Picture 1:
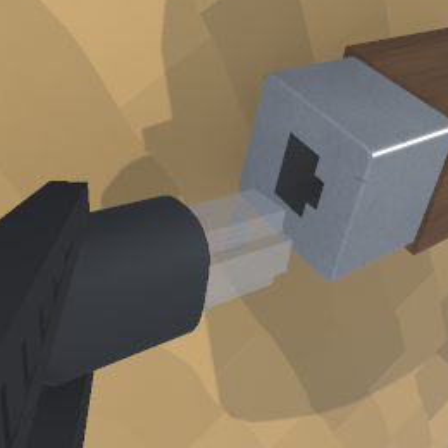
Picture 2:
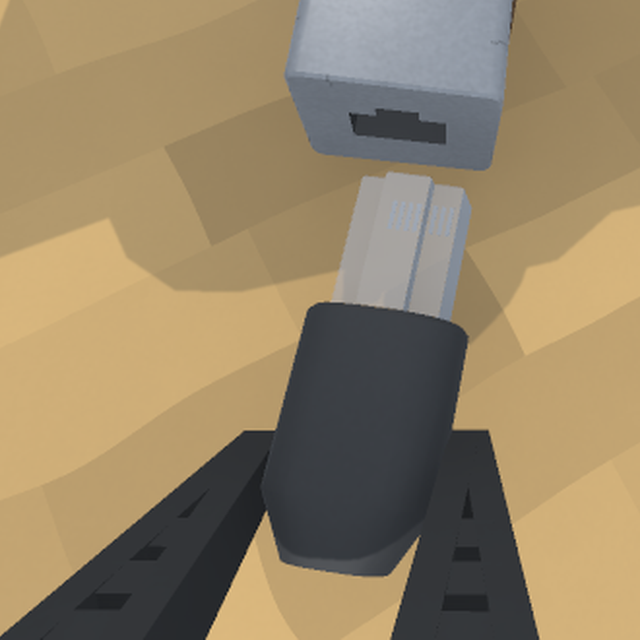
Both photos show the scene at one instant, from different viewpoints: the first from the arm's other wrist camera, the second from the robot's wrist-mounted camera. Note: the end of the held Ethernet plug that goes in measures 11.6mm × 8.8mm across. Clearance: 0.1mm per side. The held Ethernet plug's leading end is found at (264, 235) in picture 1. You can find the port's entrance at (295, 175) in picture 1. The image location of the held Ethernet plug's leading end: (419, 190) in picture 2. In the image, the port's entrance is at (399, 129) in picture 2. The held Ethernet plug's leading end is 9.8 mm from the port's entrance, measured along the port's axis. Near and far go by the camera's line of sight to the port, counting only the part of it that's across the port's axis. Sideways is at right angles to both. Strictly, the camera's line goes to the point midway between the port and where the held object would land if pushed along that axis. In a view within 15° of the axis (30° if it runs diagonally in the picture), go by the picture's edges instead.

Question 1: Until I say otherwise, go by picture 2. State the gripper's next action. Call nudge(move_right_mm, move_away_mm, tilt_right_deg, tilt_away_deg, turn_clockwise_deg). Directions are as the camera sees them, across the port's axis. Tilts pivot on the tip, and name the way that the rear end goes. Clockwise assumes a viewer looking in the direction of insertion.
nudge(-3.4, 5.8, 5, 0, 10)
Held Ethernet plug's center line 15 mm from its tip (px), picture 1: (177, 262)
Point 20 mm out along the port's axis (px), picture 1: (188, 210)
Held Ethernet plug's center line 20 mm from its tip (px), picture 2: (380, 366)
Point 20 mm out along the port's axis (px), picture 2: (377, 285)
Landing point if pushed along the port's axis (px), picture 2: (429, 114)
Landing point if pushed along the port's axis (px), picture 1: (313, 216)
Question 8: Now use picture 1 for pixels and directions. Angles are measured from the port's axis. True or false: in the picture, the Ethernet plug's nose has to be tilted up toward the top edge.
True
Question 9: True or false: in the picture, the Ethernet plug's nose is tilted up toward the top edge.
False
